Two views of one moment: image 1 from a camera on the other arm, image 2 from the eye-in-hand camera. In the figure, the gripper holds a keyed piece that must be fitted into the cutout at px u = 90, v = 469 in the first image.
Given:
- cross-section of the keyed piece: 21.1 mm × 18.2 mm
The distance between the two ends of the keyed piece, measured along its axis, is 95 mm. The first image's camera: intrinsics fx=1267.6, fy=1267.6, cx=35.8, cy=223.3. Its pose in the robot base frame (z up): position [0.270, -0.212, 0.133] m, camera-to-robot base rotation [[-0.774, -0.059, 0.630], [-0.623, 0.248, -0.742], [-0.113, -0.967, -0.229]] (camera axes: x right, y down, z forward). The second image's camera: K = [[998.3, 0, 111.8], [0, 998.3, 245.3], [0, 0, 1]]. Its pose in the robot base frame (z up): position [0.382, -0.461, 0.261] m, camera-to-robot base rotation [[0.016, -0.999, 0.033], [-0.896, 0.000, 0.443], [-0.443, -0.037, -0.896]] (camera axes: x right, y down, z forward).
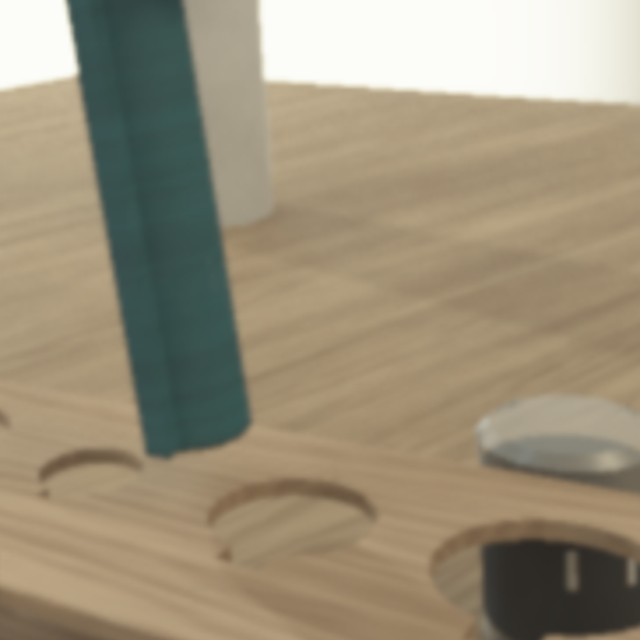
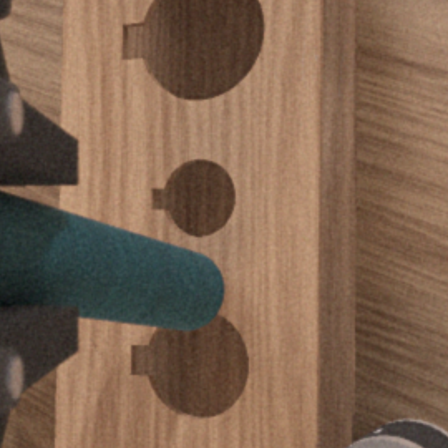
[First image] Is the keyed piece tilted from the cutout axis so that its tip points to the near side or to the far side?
Near side

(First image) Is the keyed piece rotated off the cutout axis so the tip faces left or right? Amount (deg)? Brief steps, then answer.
Tip at (198, 433)
50 mm back along its center line: (147, 136)
If it were straight, that would be at (171, 134)
The difference has a component of 23.5 px left
At about 6.41 px/mm, that's 23.5 / 6.41 = 3.7 mm
Its tail end leans asin(3.7 / 50) = 4° that way, so its tip points right
Answer: 4° right

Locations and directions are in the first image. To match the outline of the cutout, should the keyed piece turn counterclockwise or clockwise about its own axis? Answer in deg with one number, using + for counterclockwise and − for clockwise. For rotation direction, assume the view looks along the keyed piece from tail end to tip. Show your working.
Across its tip, its midline runs from (157, 429) to (241, 437)
Matched to the cutout, that would run from (157, 429) to (241, 437)
So it's rolled about 0°
Answer: 0

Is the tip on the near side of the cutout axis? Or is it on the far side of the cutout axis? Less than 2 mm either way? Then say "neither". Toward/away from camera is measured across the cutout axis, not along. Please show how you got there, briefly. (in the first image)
The first image: tip at (198, 433), cutout at (90, 469)
The second image: tip at (188, 291), cutout at (198, 198)
Let g be the gap along the axis, d the offset away from the first image's camera, and s the offset to the right in the first image
s ≈ 18.9 mm
In the first image it looks 4.1 mm out along the axis: 0.91 g + 0.41 d - 0.02 s = 4.1
In the second image it looks -2.4 mm out along the axis: 0.37 g - 0.61 d - 0.7 s = -2.4
Solving: g = 10.1 mm, d = -11.6 mm
Answer: Near side

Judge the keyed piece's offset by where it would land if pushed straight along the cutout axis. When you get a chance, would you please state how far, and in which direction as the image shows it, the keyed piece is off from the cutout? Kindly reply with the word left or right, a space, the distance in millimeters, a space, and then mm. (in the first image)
right 18.9 mm

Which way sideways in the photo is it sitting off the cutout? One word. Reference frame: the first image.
right
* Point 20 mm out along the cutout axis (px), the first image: (78, 363)
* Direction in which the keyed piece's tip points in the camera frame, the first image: [0.18, 0.97, 0.18]
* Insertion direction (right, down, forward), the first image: [0.11, 0.97, 0.23]
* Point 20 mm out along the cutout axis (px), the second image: (165, 190)
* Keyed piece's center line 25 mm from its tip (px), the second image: (142, 281)
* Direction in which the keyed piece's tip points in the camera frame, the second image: [0.45, 0.12, 0.89]
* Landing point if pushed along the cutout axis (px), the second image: (204, 290)
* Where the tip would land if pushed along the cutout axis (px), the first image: (203, 489)

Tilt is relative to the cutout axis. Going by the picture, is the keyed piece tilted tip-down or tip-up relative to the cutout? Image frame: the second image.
tip-down
